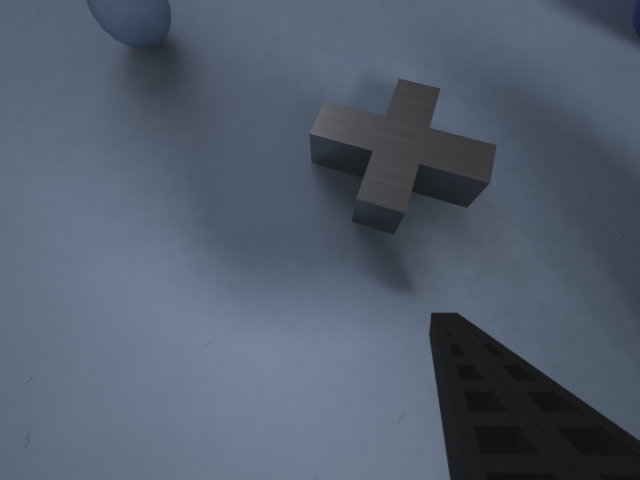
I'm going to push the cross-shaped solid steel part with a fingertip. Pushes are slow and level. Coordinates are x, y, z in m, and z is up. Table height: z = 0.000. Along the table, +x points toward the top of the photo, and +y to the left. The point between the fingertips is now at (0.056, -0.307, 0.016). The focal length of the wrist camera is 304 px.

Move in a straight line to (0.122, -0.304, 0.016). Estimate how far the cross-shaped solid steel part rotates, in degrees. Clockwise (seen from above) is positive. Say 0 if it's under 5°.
0

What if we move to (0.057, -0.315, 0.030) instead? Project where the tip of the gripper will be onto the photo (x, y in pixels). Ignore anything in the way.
(483, 313)

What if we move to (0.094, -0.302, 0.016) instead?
(415, 224)

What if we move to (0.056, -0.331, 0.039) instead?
(558, 314)
